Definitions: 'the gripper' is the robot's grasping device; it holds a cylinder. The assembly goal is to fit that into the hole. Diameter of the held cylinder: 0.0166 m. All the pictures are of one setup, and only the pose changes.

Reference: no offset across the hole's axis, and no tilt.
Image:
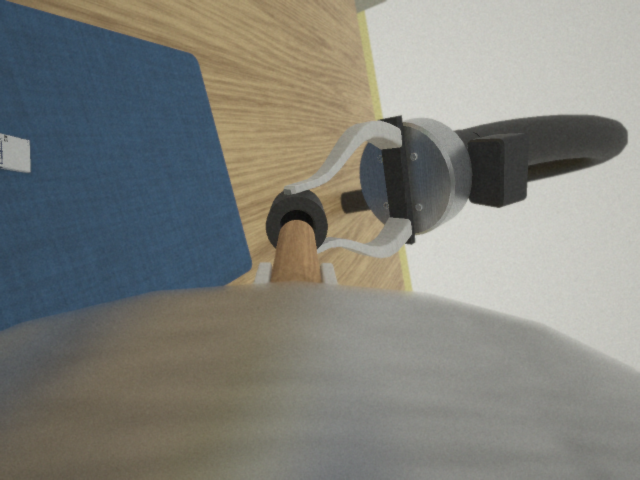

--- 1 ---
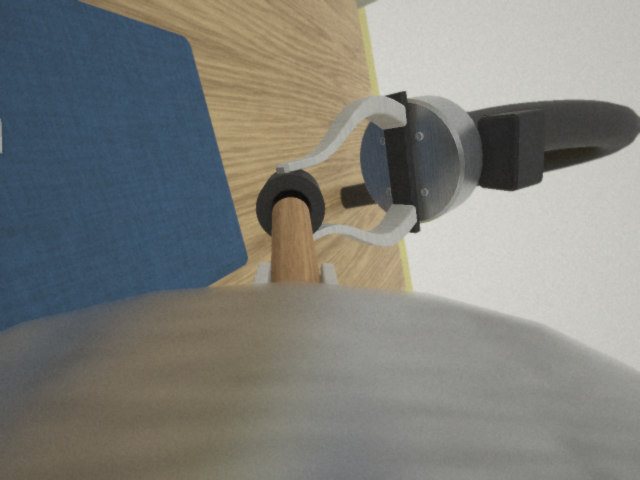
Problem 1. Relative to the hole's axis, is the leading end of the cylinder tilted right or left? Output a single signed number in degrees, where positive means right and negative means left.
-3

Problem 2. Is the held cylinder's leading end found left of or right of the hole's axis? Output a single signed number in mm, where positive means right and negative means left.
0.0

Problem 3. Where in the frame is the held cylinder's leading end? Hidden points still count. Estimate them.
(290,211)

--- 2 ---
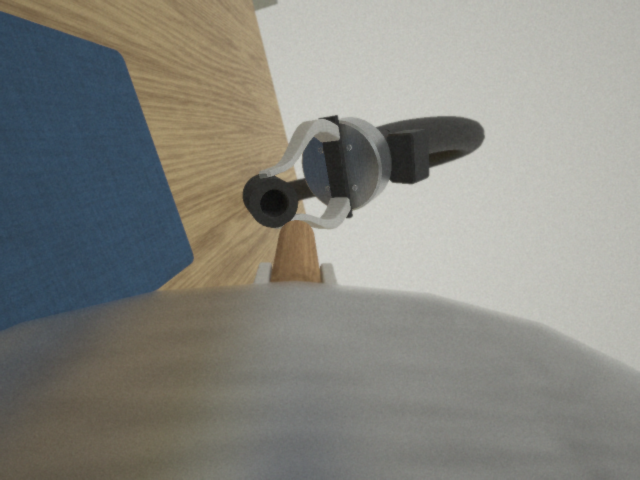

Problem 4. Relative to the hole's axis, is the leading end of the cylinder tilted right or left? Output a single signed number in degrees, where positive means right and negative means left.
+16

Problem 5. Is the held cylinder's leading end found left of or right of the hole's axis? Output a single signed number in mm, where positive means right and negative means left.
-4.0

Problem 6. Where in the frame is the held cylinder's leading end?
(296,236)

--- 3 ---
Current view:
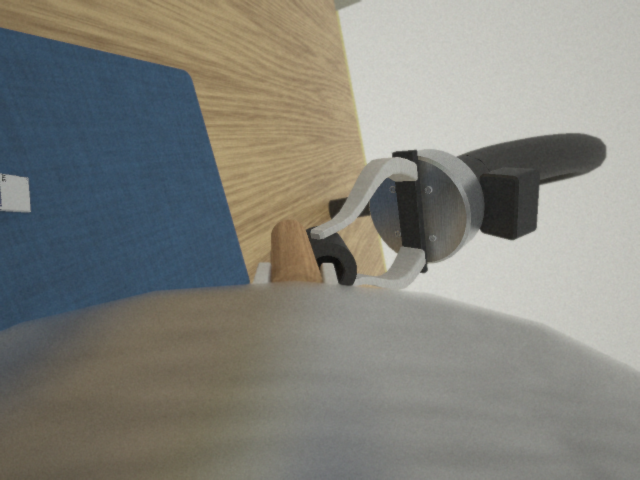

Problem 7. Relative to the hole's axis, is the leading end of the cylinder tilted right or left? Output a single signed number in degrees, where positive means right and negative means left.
0

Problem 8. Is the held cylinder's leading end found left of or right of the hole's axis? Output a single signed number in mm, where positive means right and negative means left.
-12.6

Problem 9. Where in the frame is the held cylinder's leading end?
(288,235)

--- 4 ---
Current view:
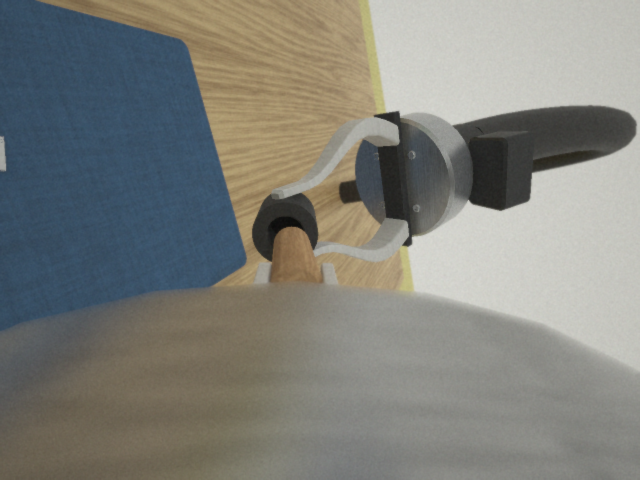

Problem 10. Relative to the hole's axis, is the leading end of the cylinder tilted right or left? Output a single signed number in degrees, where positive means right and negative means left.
-2

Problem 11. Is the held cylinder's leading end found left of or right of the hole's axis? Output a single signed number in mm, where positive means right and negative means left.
+3.3

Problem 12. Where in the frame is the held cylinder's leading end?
(291,243)

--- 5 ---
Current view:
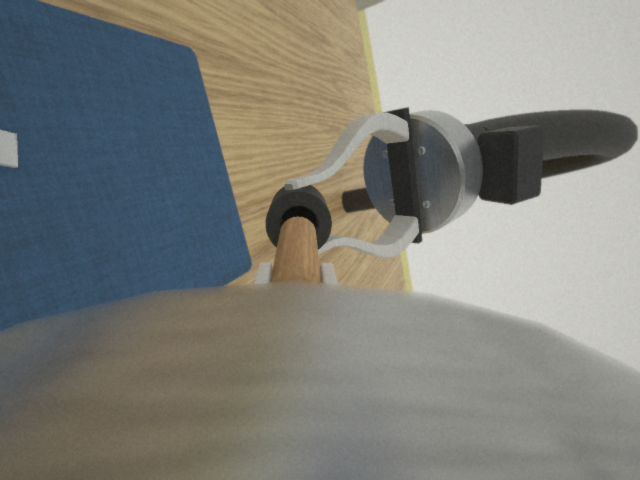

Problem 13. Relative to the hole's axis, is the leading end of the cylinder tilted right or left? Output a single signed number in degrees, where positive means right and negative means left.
+1

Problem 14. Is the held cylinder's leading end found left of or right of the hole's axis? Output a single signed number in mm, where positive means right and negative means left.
-0.3

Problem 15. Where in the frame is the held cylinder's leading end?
(298,232)

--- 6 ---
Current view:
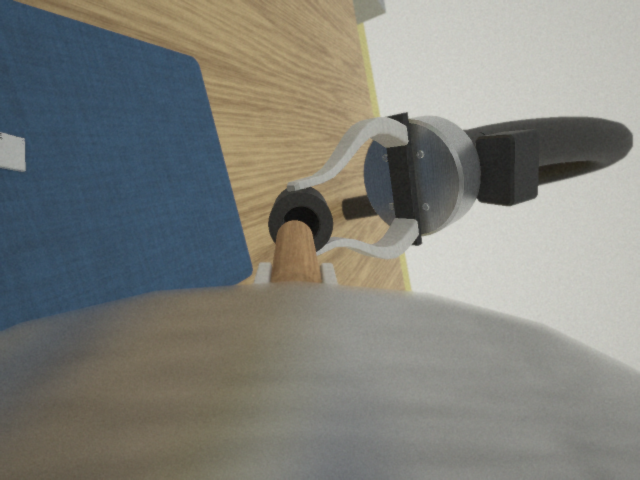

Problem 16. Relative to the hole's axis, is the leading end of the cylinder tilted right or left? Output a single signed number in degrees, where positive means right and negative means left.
-1

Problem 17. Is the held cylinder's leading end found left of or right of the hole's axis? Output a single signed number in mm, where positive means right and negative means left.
-3.1

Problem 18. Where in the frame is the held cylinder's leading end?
(294,236)

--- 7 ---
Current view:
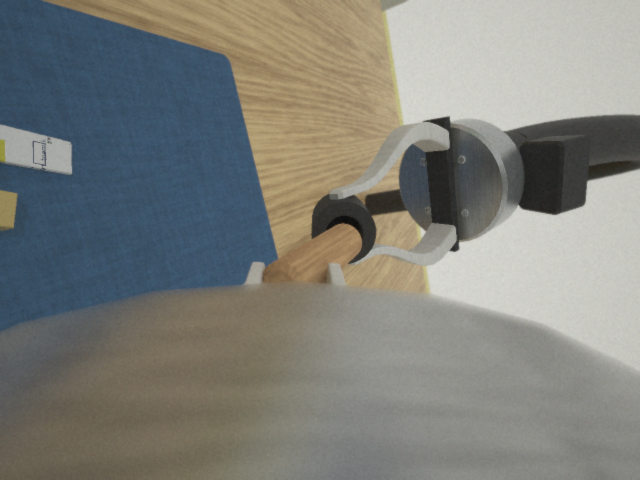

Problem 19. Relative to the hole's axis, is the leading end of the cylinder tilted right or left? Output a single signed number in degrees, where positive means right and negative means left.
+23

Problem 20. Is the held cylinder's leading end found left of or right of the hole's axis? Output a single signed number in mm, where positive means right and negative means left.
+0.1

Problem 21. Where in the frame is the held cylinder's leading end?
(345,240)
